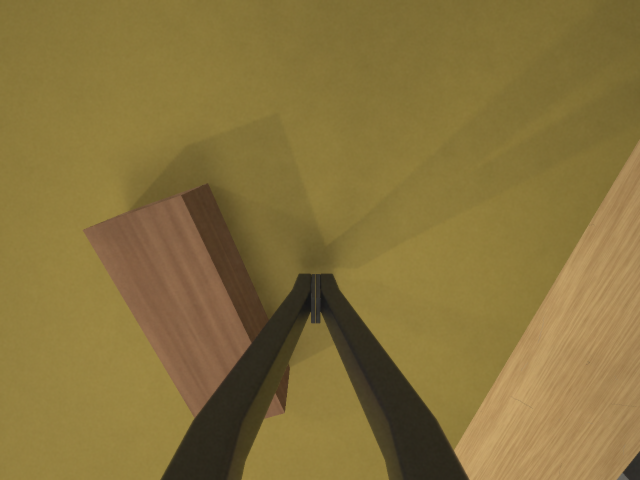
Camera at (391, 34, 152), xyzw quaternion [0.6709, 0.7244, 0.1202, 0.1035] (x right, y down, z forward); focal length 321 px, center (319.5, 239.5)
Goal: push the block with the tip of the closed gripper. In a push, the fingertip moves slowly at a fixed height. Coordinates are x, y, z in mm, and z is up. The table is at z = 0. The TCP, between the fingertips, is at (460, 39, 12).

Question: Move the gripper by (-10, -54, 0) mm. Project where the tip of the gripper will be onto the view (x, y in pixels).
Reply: (202, 256)

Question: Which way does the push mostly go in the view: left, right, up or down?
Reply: left

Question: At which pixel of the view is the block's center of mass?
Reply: (206, 312)

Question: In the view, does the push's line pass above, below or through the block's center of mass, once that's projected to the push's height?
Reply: Above it

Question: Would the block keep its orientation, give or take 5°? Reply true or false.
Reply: false
